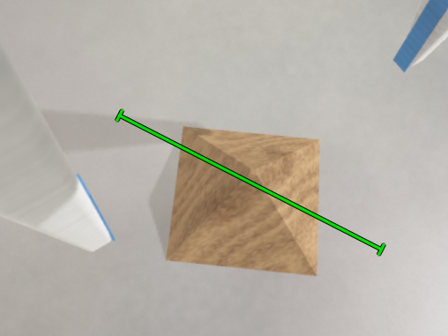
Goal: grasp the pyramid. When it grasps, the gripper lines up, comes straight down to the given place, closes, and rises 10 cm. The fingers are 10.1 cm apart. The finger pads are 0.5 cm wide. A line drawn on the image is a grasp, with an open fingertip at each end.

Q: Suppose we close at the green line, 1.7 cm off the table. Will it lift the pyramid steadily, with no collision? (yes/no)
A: no
